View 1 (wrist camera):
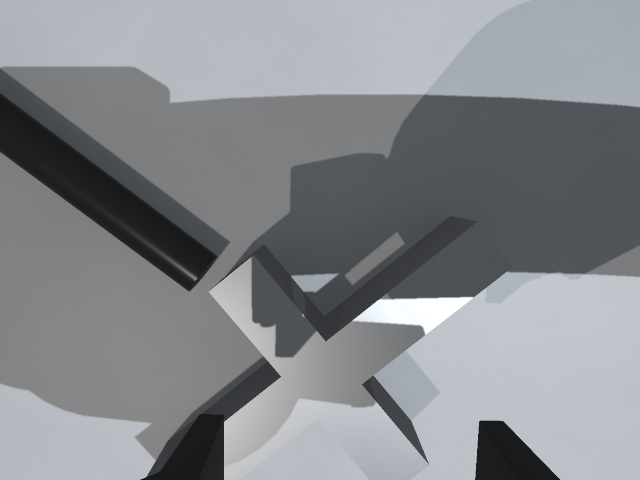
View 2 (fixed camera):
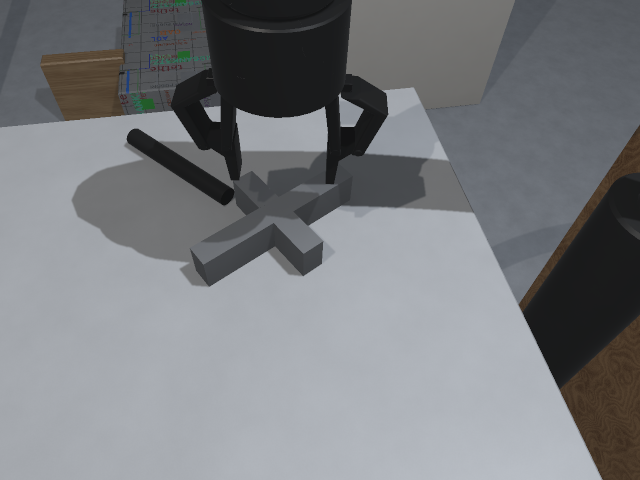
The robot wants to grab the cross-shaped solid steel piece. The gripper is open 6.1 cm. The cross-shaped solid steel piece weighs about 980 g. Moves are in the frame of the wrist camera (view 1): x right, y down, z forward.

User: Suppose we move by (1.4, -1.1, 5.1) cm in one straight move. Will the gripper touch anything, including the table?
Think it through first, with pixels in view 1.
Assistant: Path of the gripper's tip: (350, 454) to (381, 355)
Height above the table: 7.2 cm to 2.0 cm
After 4.4 cm, a finger hits the cross-shaped solid steel piece at (284, 339).
Answer: Yes.
